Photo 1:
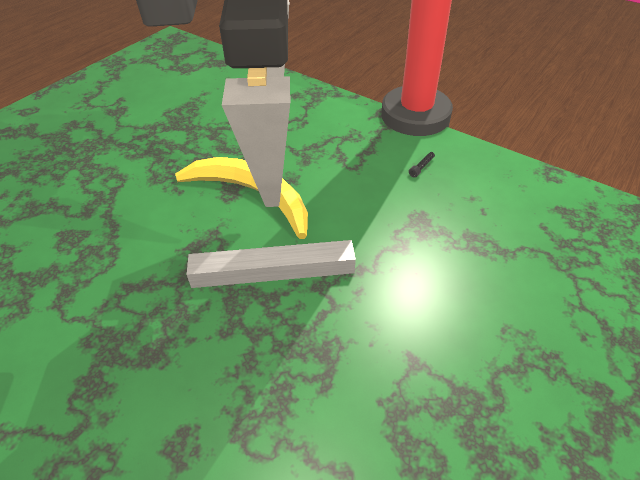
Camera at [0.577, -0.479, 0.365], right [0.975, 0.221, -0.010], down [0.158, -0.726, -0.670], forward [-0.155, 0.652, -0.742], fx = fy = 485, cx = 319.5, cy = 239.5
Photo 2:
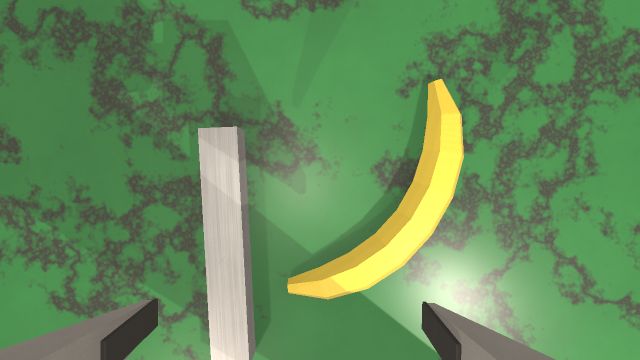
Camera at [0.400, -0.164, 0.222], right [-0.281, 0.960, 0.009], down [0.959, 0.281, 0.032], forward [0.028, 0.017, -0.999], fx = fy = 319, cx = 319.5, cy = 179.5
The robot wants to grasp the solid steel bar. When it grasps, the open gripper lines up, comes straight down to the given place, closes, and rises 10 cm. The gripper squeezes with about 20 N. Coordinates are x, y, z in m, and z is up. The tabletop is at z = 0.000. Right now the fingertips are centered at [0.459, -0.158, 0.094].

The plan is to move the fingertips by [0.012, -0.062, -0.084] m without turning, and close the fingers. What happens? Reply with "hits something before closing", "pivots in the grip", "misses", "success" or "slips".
success

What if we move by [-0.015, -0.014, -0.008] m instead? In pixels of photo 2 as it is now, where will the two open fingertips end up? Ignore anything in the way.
[146, 260] and [395, 264]

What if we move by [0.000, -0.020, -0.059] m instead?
[174, 257] and [356, 260]

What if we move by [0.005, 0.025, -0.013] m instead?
[224, 324] and [461, 326]

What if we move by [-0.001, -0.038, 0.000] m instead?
[67, 283] and [333, 287]
